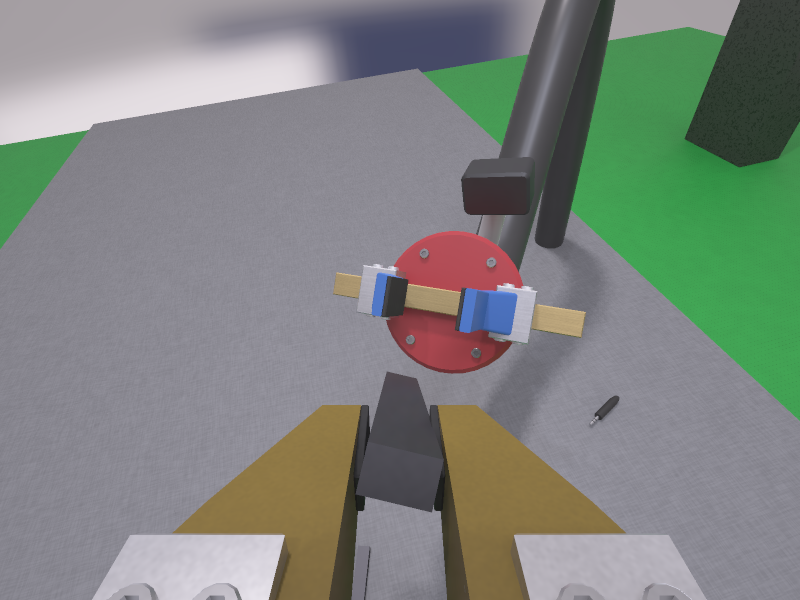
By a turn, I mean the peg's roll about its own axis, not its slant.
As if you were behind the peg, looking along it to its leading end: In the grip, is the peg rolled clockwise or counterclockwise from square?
Clockwise

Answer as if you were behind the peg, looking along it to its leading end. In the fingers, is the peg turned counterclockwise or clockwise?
Clockwise
